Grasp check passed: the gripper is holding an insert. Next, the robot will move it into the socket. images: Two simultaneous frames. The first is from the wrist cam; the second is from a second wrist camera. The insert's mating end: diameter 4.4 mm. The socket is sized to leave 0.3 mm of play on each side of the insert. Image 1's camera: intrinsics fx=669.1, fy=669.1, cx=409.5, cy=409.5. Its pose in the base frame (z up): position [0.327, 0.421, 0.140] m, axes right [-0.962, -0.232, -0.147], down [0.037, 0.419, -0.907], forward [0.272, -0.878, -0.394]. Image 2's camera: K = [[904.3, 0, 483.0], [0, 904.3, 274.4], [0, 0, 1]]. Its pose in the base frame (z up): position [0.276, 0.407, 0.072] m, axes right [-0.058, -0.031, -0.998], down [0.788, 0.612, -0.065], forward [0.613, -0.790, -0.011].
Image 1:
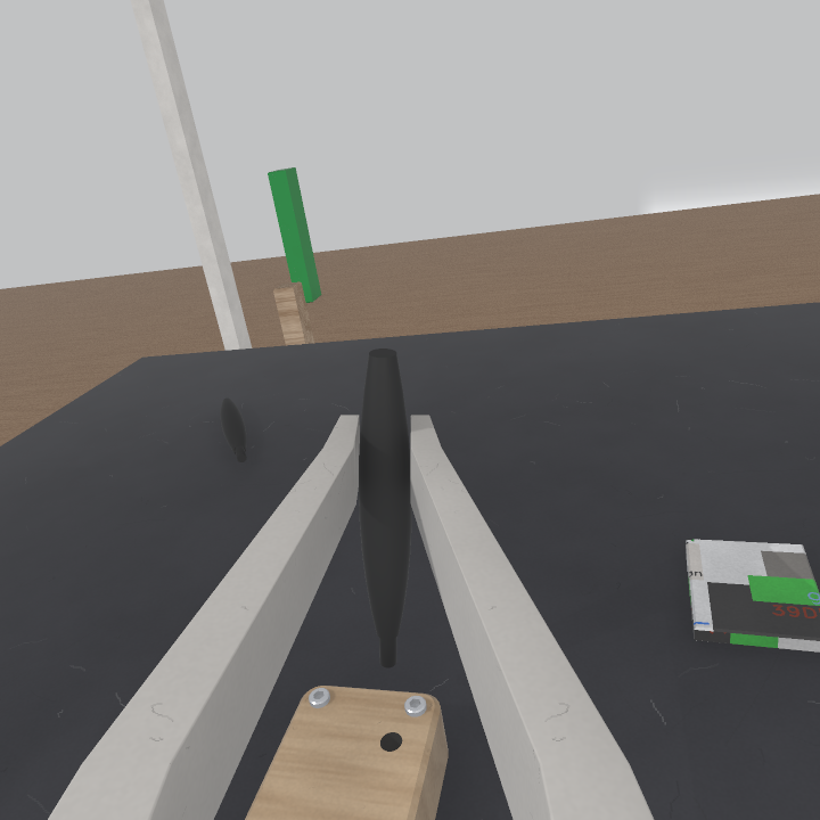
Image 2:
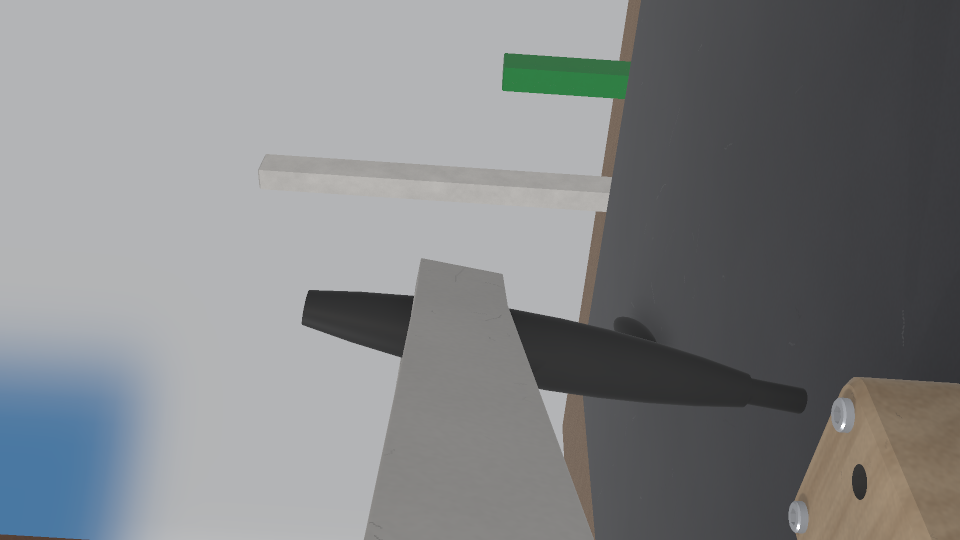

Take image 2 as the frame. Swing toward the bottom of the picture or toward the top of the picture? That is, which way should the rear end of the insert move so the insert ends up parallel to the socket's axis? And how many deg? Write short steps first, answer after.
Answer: Leading end at (801, 401)
50 mm back along its center line: (505, 345)
If it were straight, that would be at (499, 381)
The difference has a component of 35.1 px toward the top of the picture
At about 6.18 px/mm, that's 35.1 / 6.18 = 5.7 mm
Its rear end leans asin(5.7 / 50) = 7° that way, so its leading end points toward the bottom of the picture
Final answer: Down, 7 degrees

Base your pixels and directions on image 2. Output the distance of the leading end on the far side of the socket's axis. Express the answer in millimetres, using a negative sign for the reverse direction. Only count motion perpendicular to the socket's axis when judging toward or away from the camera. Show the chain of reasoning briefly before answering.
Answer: Image 2: leading end at (801, 401), socket at (859, 481)
Image 1: leading end at (388, 661), socket at (391, 741)
Let g be the gap along the axis, d the offset away from image 2's camera, and s the offset downward in image 2
s ≈ -11.6 mm
In image 2 it looks 8.6 mm out along the axis: 0.92 g + 0.4 d + 0.02 s = 8.6
In image 1 it looks 17.8 mm out along the axis: 0.66 g + 0.7 d - 0.27 s = 17.8
Solving: g = 0.8 mm, d = 20.2 mm
Final answer: +20.2

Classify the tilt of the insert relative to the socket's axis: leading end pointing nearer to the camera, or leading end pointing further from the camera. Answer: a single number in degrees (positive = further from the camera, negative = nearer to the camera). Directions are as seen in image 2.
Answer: +5
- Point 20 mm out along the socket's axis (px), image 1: (376, 673)
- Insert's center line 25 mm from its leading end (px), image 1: (386, 581)
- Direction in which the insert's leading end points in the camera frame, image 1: [0.00, 0.91, 0.41]
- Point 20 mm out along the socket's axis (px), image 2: (718, 472)
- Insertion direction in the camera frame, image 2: [1.00, 0.07, 0.01]
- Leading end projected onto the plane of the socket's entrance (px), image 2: (807, 401)
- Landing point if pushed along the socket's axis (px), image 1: (388, 664)
